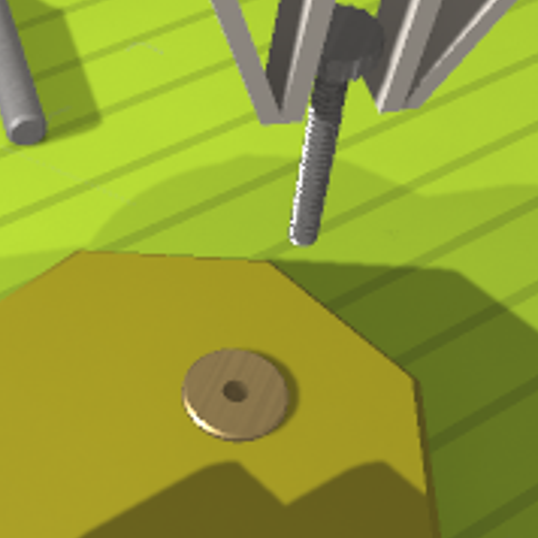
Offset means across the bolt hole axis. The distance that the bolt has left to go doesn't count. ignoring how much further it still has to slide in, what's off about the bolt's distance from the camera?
it's too close
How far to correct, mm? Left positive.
3 mm
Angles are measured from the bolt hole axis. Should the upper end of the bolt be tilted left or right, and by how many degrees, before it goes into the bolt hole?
Right, 2 degrees
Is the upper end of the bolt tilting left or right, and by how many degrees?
Left, 2 degrees
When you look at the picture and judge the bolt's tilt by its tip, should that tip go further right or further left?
The tip should go further left.
